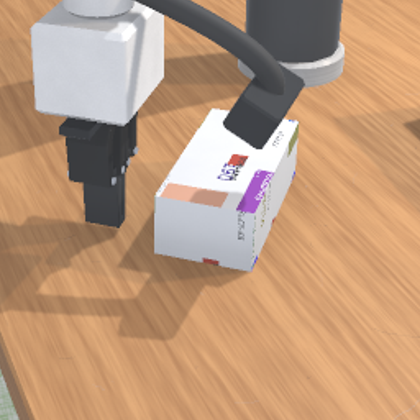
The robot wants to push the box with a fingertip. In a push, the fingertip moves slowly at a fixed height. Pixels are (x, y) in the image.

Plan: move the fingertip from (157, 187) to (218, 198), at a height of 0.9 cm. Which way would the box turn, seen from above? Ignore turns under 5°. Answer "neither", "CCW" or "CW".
neither
